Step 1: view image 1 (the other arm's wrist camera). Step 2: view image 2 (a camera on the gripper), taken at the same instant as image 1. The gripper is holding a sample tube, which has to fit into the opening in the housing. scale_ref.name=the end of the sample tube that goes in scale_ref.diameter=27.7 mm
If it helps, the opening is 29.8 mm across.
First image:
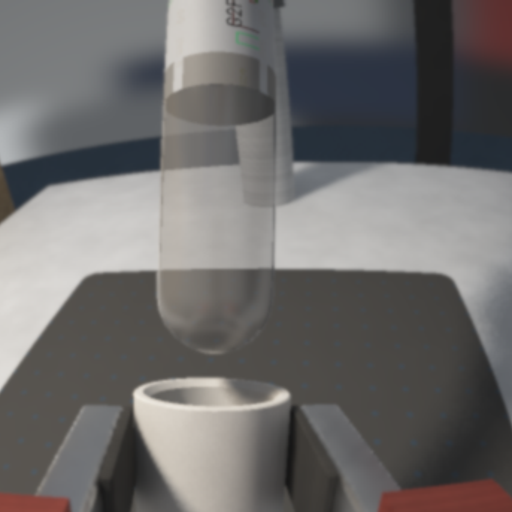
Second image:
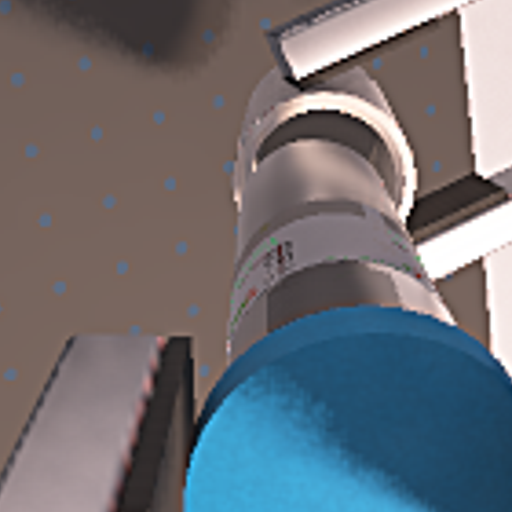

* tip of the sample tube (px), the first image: (213, 352)
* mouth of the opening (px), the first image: (212, 390)
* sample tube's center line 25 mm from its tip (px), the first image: (216, 248)
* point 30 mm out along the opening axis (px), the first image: (214, 263)
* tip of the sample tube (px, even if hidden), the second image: (311, 198)
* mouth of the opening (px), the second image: (324, 182)
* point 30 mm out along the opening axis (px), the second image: (328, 223)
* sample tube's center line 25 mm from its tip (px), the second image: (317, 230)
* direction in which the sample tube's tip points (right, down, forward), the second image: [-0.06, -0.24, 0.97]
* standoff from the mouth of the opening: 9.0 mm
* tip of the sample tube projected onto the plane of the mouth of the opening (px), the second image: (310, 186)
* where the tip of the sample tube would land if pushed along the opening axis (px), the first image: (212, 388)

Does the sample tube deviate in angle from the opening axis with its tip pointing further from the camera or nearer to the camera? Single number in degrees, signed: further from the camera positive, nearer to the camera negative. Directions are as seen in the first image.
+2

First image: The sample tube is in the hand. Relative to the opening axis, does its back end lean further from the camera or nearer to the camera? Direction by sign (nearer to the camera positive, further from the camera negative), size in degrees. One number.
+2

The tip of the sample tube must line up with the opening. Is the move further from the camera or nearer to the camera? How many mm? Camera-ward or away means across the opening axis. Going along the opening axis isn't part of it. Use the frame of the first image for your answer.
2.9 mm nearer

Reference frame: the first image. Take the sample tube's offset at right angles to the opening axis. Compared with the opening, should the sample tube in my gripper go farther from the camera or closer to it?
It should go closer to the camera.

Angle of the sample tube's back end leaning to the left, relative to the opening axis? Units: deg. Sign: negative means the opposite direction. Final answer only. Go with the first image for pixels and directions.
-1

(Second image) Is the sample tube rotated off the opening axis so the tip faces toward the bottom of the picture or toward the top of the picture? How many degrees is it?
2° down
